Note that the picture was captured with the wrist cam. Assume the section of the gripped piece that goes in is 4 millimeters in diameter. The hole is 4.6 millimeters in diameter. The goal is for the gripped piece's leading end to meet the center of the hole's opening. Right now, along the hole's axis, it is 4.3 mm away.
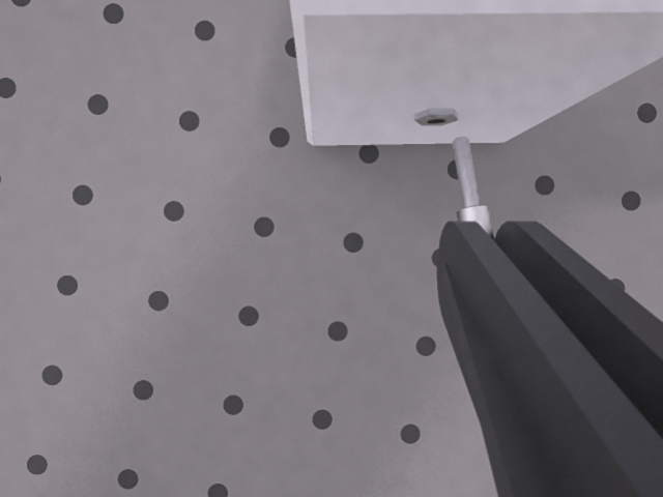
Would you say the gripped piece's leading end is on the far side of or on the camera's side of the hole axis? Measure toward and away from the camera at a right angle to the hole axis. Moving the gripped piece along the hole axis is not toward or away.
far side
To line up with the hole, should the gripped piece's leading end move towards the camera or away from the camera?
towards
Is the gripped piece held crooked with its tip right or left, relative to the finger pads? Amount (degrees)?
7° left
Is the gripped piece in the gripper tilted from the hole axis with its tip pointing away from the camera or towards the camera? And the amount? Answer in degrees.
9° away
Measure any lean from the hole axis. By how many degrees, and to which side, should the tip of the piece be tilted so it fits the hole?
8° to the right
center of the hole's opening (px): (436, 121)
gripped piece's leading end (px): (460, 138)
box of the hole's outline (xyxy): [426, 118, 445, 123]
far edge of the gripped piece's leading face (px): (460, 140)
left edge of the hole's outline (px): (426, 122)
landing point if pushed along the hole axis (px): (459, 121)
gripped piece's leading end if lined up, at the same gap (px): (436, 139)
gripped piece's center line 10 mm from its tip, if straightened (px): (460, 179)
